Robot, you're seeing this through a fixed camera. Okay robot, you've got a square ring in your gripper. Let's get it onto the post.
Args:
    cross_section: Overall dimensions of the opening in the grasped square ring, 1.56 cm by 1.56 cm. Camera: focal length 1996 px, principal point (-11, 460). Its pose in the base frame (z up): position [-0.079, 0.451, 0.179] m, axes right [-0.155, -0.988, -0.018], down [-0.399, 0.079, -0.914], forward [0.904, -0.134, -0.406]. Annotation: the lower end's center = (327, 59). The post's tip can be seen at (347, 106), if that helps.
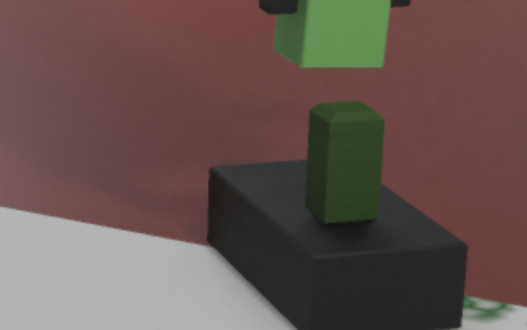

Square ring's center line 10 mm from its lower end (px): (331, 20)
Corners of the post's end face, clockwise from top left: (319, 103), (359, 100), (374, 110), (334, 113)
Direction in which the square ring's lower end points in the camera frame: [-0.04, 0.92, 0.39]
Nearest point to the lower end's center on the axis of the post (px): (349, 70)
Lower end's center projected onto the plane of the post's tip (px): (325, 94)
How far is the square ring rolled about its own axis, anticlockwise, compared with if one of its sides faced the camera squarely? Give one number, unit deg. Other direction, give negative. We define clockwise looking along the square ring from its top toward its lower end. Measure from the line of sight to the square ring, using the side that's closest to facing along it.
21.9
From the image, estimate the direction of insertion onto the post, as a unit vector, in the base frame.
[0.00, 0.00, -1.00]
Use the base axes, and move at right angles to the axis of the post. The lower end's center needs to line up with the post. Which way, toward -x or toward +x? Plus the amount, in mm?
-x, 13 mm
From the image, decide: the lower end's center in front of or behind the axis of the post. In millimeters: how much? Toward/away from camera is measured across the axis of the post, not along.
Behind, 12 mm
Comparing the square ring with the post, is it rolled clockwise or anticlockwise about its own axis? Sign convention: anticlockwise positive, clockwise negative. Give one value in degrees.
0.0
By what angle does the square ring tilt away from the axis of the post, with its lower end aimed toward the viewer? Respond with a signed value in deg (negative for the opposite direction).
1.3
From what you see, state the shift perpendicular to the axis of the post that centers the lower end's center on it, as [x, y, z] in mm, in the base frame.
[-13.3, -1.5, 0.0]
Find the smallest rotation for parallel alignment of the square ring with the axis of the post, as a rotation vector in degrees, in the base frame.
[-3, 0, 0]
